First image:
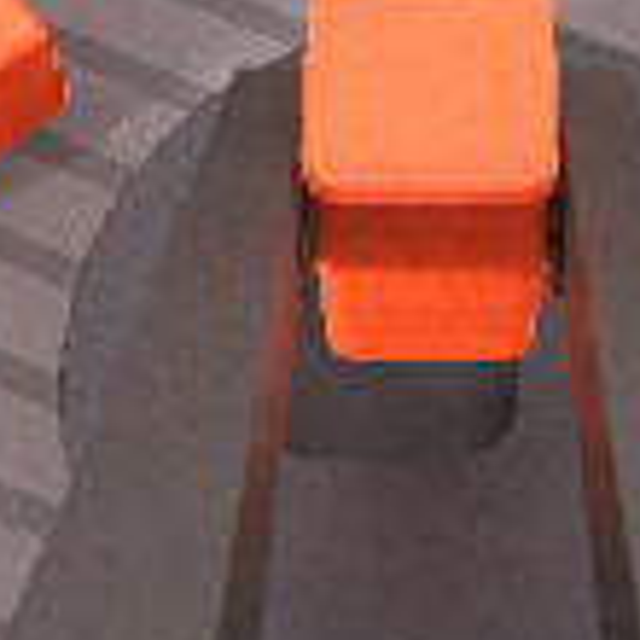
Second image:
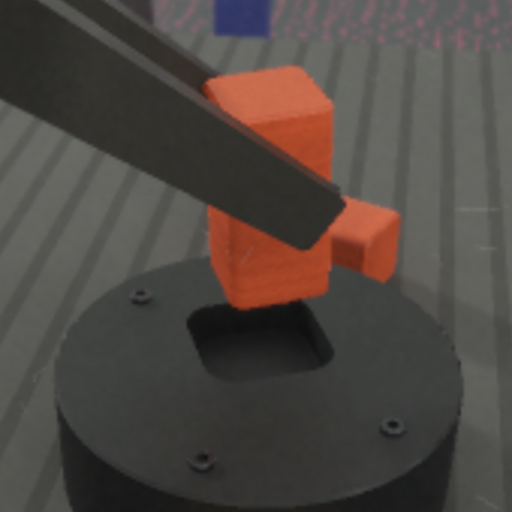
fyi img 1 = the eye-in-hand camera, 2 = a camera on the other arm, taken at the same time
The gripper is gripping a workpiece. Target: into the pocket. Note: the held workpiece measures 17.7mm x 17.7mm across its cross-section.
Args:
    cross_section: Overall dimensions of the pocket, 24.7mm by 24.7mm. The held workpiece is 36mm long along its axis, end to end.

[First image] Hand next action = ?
Tilt the workpiece's top 2 degrees away from the camera, pivoting on its tip. Move the workpiece 4 mm left. Then push it straight in.
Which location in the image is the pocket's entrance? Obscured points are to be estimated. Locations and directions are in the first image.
(386, 333)
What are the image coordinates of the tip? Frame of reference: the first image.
(430, 265)
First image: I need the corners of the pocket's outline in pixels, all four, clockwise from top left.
(261, 213), (515, 214), (519, 460), (248, 459)
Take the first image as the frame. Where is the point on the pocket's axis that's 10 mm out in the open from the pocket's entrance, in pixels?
(383, 292)
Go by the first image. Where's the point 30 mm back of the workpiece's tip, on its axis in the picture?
(430, 118)
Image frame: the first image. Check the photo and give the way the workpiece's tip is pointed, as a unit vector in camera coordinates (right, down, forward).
[0.00, 0.43, 0.90]
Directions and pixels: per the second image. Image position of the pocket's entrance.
(258, 336)
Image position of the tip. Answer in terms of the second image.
(268, 277)
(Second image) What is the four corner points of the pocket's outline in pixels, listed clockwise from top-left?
(180, 309), (300, 291), (343, 365), (212, 387)
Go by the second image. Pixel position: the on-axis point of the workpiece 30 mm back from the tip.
(266, 124)
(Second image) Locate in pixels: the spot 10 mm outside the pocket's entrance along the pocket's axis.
(260, 292)
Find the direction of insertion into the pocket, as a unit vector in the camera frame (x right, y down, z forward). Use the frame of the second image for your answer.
[0.02, 0.82, 0.57]
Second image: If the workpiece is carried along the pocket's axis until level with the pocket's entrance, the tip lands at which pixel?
(265, 349)
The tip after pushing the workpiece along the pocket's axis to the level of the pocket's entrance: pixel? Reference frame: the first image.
(430, 332)
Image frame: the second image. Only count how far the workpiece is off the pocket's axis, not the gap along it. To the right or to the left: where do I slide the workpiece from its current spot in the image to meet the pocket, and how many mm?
To the left, 1 mm
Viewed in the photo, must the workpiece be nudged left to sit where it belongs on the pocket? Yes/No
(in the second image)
Yes
